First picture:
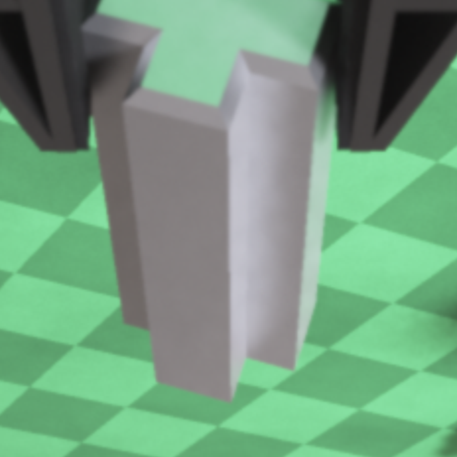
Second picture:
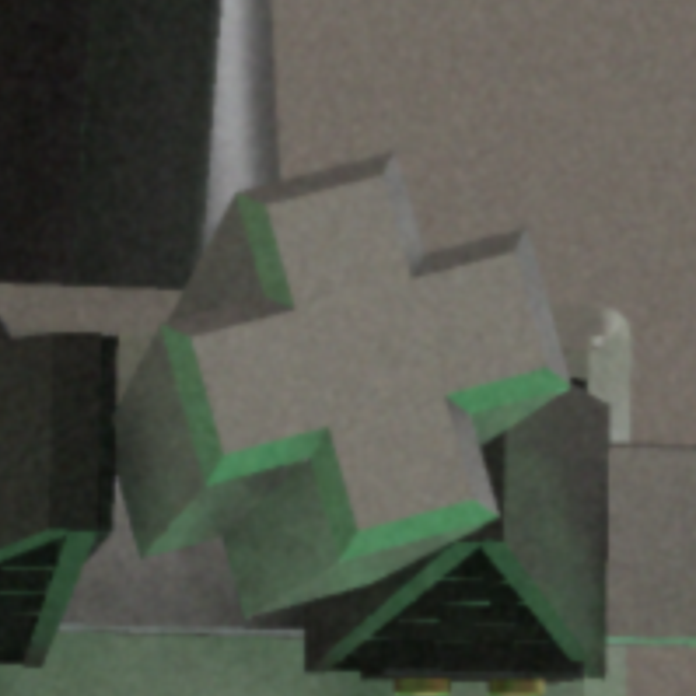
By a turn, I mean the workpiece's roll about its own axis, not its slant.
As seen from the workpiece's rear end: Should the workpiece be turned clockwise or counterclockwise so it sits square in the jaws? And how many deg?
17° counterclockwise
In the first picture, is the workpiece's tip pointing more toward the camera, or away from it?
Away
